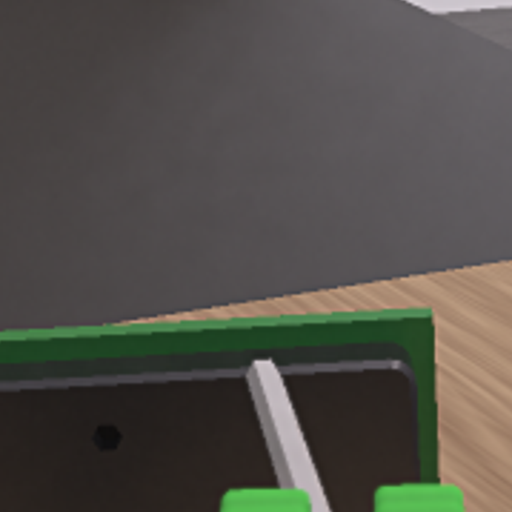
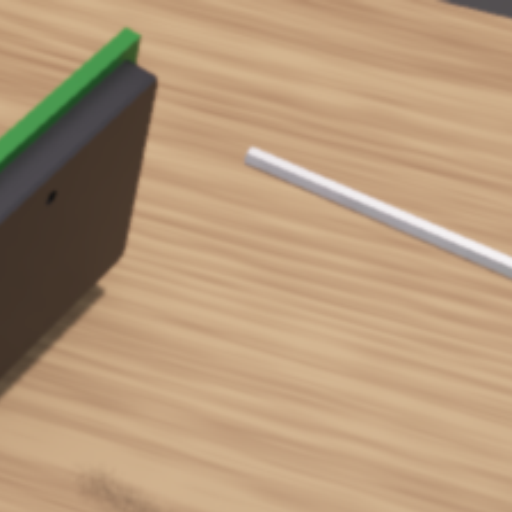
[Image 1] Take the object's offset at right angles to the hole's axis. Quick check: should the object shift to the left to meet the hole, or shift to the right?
It should shift to the left.

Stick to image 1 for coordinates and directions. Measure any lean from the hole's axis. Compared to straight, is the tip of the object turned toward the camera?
No

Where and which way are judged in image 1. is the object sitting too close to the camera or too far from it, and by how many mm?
too close to the camera, 19 mm

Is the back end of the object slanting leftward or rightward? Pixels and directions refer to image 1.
It slants rightward.

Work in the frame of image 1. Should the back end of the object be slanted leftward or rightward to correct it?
It should be slanted leftward.
